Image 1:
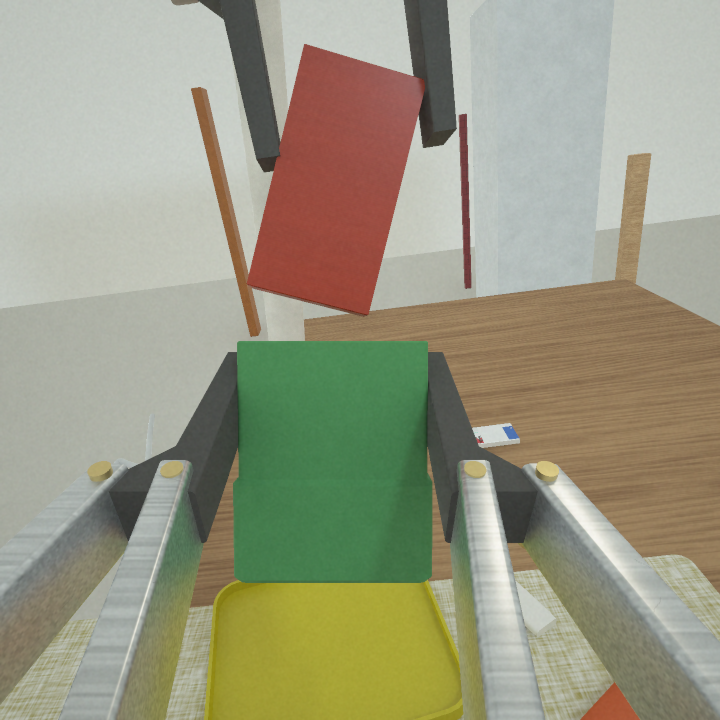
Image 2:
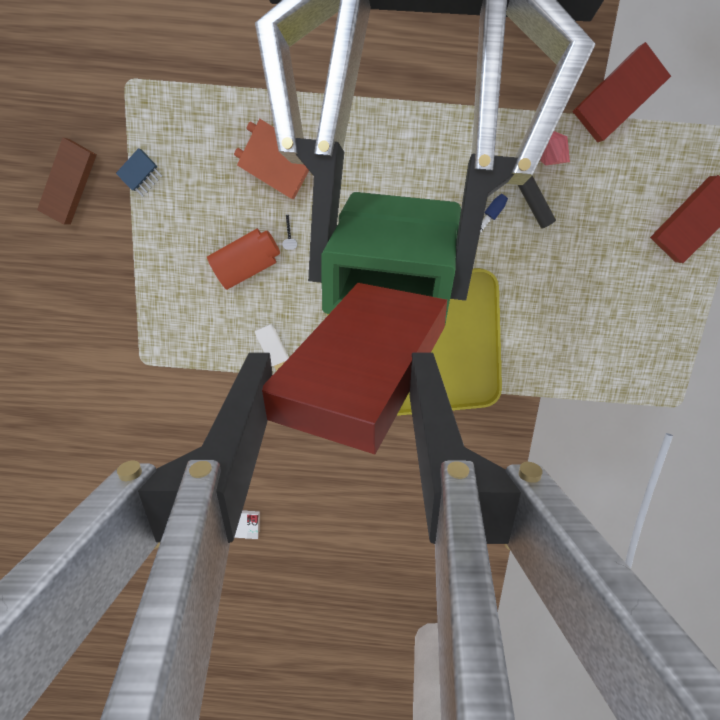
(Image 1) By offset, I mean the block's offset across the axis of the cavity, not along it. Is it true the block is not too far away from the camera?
Yes
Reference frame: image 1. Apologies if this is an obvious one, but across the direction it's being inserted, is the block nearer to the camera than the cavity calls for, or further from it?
nearer
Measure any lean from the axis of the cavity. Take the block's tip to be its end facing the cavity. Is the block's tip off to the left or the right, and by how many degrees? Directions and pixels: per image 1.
The left, 14.0°
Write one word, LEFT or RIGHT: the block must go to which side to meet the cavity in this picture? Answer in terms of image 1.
RIGHT
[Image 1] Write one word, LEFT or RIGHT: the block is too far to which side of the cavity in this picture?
LEFT
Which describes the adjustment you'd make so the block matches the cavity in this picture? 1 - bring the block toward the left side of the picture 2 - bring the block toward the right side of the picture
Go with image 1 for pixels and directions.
2
